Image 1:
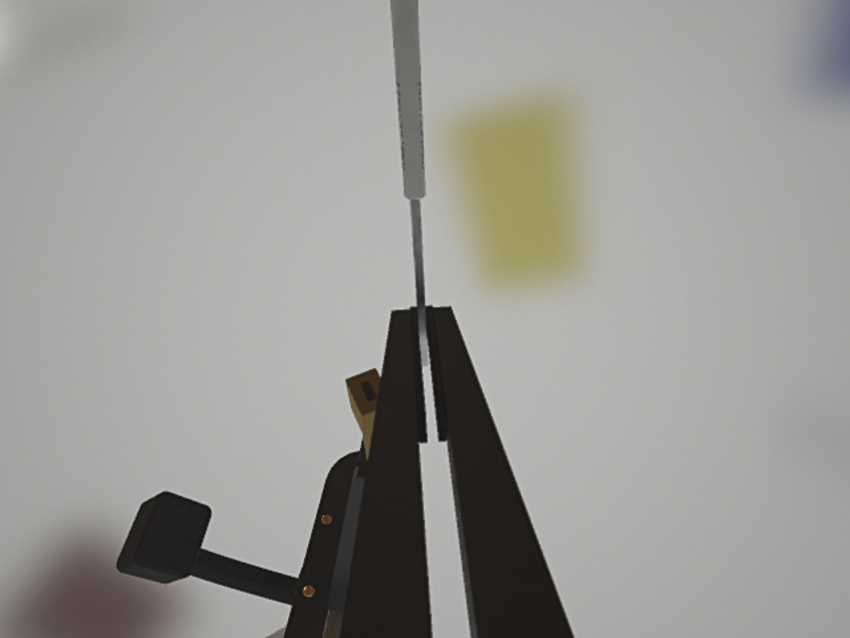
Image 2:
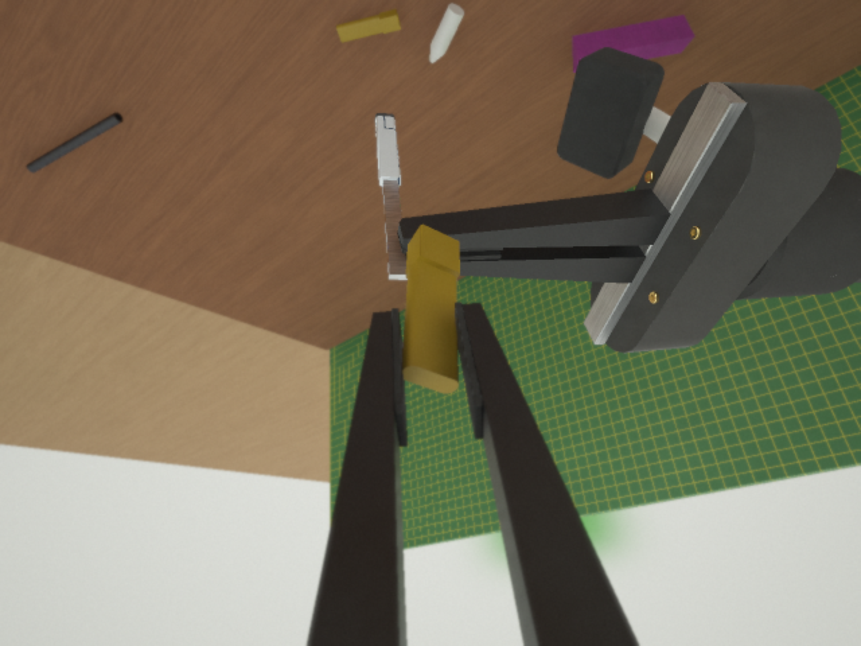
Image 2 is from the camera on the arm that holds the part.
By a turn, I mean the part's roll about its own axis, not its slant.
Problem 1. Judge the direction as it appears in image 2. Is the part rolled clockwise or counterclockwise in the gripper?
clockwise
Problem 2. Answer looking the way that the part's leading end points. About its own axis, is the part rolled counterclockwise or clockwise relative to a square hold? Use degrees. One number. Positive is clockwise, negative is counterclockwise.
+32
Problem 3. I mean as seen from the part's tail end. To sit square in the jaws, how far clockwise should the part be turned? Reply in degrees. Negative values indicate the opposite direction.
-32
